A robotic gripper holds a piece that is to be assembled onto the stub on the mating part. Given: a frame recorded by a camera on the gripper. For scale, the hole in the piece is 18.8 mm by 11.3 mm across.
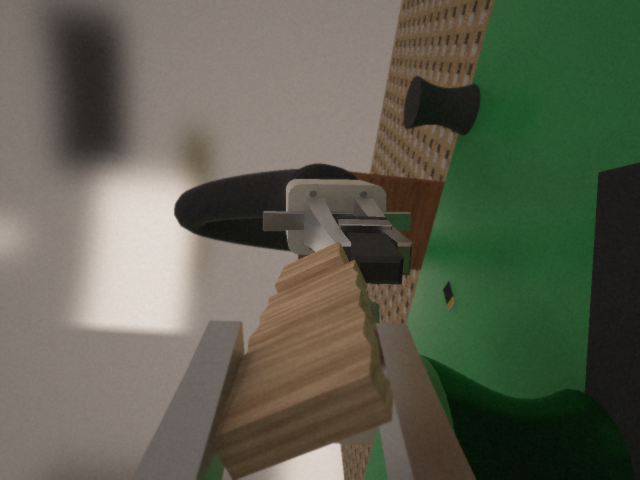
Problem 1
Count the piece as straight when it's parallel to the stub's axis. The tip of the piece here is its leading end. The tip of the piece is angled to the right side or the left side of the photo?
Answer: It is angled to the right side.
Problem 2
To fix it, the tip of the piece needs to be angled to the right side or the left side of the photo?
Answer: It needs to be angled to the left side.
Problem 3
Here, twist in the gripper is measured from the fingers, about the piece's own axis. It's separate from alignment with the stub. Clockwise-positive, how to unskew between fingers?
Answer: +26.7°
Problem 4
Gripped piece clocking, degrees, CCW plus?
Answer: +26.7°
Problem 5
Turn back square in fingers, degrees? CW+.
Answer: +26.7°
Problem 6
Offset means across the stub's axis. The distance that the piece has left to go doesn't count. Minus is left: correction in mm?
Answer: 21.5 mm
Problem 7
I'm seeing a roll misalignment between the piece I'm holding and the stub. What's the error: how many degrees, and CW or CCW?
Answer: 26.7° CCW
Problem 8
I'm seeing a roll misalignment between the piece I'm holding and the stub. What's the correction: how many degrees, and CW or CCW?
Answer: 26.7° CW
